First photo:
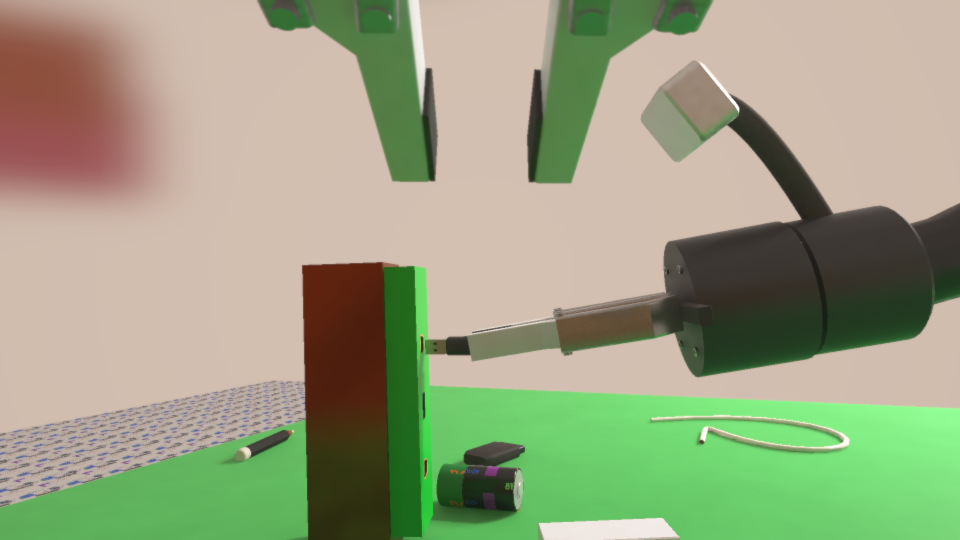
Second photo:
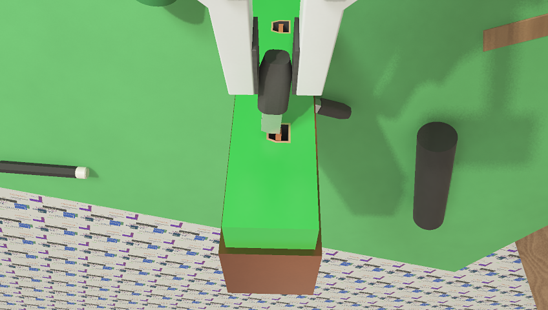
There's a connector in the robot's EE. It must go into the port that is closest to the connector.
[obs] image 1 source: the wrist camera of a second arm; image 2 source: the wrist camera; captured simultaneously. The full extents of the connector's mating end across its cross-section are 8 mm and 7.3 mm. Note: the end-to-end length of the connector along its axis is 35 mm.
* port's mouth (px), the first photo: [422, 343]
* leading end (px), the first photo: [426, 346]
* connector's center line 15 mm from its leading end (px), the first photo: [453, 345]
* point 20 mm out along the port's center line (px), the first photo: [458, 342]
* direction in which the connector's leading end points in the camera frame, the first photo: [-0.99, 0.04, 0.16]
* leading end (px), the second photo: [270, 126]
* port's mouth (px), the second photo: [278, 132]
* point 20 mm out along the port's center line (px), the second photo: [279, 97]
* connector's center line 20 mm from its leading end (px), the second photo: [274, 90]
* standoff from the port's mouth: 2 mm
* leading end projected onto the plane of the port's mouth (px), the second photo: [270, 129]
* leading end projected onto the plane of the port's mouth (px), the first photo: [423, 346]

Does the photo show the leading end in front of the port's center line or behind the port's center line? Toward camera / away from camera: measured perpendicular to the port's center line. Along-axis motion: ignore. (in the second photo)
behind

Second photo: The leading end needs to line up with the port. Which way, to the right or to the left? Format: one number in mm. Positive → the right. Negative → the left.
3

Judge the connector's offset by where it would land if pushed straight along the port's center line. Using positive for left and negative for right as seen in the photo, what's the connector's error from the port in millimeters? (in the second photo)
+3 mm

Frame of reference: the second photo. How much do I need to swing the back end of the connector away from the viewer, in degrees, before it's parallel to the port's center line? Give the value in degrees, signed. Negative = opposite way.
0.1

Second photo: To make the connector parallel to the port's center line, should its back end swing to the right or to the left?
left

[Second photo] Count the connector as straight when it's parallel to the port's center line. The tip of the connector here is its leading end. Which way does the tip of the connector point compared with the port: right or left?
Left
